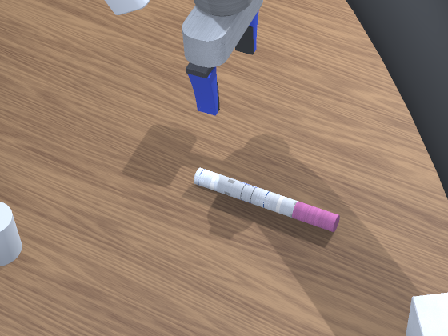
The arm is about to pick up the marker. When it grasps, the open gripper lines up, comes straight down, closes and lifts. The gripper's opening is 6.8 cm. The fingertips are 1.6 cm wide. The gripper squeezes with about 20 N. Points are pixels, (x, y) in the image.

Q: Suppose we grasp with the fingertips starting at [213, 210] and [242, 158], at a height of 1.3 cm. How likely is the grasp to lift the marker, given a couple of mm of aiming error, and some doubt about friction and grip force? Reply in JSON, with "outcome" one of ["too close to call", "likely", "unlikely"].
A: {"outcome": "too close to call"}
